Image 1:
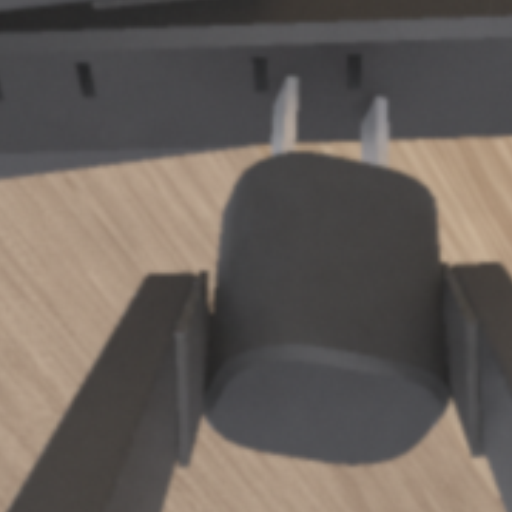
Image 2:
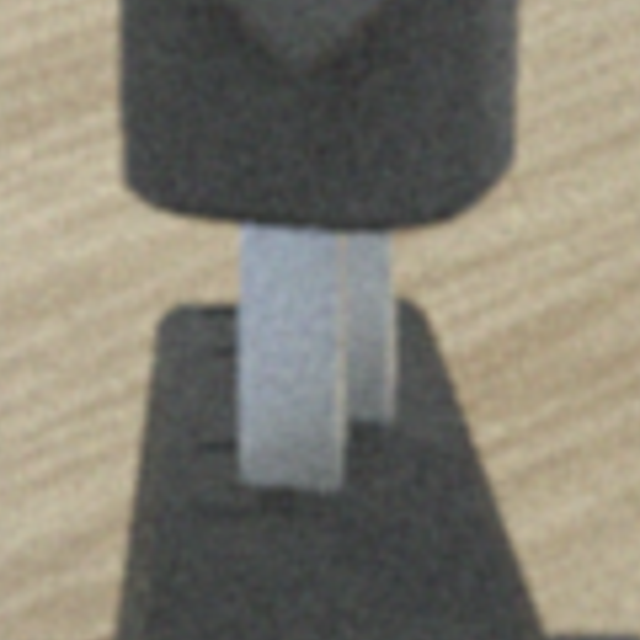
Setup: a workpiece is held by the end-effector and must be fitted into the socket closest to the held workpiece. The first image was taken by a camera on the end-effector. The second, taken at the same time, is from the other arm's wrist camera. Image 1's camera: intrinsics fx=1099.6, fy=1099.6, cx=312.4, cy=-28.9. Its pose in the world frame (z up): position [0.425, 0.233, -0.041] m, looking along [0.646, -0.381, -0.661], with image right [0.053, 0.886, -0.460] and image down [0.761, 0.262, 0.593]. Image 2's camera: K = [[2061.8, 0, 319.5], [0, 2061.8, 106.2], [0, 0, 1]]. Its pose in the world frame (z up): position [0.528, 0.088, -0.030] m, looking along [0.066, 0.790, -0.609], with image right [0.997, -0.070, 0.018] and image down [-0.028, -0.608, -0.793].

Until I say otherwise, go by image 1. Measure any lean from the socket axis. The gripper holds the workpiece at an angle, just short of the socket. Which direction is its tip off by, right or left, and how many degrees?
Right, 3 degrees
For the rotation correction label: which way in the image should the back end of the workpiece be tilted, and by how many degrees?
Right, 3°
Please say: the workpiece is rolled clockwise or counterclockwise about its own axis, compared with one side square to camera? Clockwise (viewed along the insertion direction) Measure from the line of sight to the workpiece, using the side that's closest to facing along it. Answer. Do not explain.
clockwise
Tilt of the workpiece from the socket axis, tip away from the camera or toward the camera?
toward
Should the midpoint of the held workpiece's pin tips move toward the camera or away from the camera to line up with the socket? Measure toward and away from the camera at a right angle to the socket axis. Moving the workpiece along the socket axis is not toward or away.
toward
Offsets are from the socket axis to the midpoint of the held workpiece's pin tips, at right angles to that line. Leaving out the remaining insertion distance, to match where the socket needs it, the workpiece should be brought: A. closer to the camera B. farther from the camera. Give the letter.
A
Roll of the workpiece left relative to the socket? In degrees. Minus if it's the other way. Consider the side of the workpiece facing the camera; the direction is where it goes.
-19
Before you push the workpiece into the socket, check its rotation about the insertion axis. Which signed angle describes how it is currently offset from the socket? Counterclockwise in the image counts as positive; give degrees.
-19°
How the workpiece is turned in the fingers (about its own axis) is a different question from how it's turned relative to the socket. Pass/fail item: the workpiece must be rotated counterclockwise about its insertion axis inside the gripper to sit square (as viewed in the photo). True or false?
True
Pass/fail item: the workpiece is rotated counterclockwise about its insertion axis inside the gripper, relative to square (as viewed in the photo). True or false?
False
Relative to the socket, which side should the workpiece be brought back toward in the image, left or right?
Left
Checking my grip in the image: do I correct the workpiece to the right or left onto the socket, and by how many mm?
Left, 3.0 mm
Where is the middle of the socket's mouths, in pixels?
(307, 73)
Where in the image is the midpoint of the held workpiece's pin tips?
(330, 100)
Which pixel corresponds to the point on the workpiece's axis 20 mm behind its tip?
(328, 221)
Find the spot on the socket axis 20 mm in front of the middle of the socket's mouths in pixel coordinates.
(310, 191)
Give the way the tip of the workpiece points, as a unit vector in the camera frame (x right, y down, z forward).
[0.03, -0.67, 0.74]
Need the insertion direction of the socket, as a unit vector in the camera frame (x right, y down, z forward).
[-0.02, -0.65, 0.76]
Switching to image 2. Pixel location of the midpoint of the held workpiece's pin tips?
(319, 452)
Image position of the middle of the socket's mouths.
(245, 476)
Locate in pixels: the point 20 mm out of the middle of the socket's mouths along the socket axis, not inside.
(238, 173)
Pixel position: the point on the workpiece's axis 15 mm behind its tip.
(321, 233)
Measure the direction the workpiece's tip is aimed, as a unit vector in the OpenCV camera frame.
[-0.01, 0.98, 0.20]
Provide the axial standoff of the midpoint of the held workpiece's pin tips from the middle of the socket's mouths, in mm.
0.5 mm
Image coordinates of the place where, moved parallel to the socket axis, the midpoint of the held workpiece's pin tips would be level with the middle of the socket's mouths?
(319, 459)
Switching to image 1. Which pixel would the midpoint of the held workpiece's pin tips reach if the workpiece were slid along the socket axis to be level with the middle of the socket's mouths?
(330, 97)
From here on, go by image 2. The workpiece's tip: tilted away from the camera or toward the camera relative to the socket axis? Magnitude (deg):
away, 3 degrees
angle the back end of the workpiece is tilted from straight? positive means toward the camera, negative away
+3°
